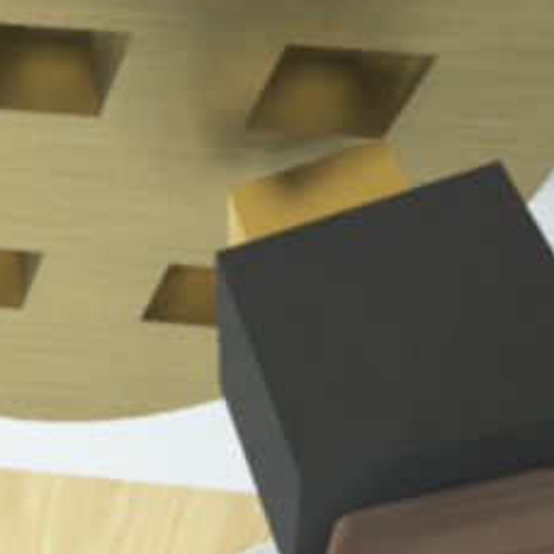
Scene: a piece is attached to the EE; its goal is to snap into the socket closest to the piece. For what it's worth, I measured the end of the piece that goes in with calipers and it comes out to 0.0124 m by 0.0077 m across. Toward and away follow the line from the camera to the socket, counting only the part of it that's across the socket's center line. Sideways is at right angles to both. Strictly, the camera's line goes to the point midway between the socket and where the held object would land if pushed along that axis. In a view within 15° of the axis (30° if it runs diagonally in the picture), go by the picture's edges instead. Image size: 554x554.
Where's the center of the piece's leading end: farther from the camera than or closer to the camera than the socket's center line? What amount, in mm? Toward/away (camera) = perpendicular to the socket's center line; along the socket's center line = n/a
4.9 mm farther

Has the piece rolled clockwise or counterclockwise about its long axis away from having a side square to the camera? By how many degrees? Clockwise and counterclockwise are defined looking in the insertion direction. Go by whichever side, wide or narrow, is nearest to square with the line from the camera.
16° clockwise

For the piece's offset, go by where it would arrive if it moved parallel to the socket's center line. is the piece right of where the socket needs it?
no

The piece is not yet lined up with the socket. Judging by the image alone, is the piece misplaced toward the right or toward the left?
Toward the left

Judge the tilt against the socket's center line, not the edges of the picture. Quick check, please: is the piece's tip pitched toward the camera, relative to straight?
Yes

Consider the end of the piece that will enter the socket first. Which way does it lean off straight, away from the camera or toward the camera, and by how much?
Toward the camera, 7°

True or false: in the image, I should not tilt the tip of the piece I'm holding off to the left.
True

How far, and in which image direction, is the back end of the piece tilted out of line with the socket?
5° to the right

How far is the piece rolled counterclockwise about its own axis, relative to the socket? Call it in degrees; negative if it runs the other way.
+27

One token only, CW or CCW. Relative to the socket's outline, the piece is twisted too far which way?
CCW

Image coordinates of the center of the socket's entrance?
(336, 93)

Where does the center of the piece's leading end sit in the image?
(300, 194)

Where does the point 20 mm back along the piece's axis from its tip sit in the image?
(374, 357)

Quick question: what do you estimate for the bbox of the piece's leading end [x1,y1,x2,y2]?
[229, 138, 378, 244]

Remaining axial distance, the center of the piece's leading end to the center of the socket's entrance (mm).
5.2 mm

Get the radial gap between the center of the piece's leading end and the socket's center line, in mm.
6.8
